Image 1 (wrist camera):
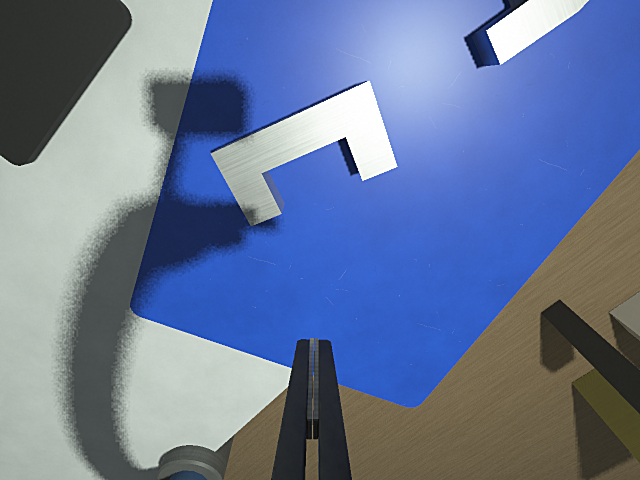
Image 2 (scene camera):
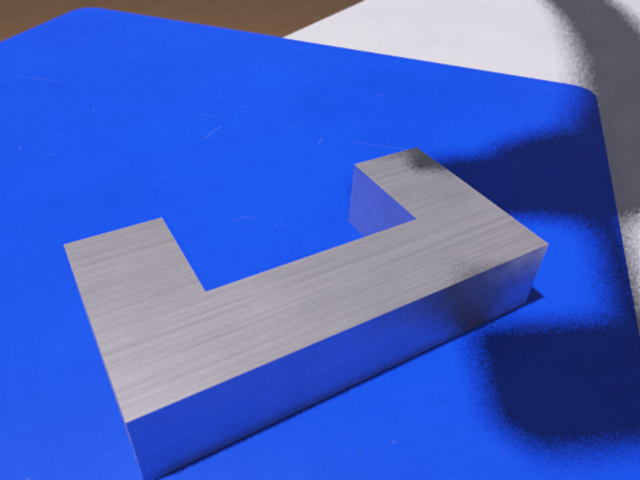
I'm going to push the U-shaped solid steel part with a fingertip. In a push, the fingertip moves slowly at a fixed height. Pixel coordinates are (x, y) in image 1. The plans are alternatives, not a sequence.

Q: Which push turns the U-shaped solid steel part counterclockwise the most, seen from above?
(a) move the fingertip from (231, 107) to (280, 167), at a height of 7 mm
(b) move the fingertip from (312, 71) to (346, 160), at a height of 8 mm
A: (a)
